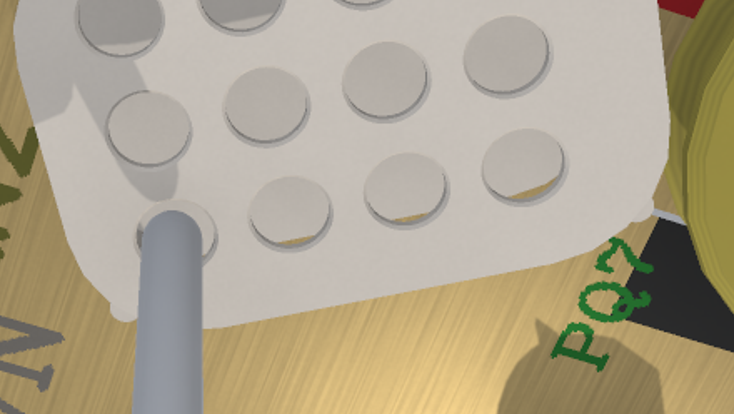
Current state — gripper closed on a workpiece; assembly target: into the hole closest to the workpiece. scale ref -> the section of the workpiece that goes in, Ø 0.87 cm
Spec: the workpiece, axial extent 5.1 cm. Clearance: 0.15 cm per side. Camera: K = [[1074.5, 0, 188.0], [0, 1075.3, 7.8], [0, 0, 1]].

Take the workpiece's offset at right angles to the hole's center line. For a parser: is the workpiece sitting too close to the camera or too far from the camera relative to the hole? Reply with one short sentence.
It is too close to the camera.
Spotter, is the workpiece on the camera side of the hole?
Yes
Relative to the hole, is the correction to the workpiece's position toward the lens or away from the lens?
Away from the lens
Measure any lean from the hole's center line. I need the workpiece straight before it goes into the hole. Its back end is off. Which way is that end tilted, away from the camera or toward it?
Away from the camera.
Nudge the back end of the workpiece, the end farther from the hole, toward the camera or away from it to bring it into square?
Toward the camera
